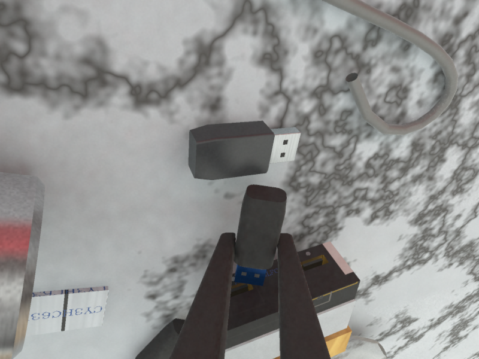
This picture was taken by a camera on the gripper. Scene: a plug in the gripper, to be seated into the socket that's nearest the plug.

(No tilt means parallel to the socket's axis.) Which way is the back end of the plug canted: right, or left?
It's canted right.
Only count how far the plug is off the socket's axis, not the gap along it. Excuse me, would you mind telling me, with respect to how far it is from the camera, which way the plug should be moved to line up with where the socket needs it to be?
Nearer the camera
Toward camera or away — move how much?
2.4 mm toward the camera.
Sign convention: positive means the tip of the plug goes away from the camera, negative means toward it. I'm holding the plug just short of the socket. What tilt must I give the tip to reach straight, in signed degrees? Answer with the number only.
7
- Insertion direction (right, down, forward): [0.03, 0.78, 0.63]
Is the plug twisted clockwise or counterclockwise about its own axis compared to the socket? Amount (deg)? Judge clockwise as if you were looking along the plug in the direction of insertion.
25° clockwise
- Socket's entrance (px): (237, 289)
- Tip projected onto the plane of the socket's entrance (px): (248, 283)
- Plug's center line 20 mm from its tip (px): (256, 244)
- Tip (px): (248, 280)
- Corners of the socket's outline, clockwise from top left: (221, 289), (249, 279), (253, 289), (225, 298)
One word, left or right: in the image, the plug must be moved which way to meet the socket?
left
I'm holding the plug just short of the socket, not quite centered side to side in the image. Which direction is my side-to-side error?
Rightward.
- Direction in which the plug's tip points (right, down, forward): [-0.13, 0.84, 0.52]
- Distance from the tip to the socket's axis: 5.3 mm
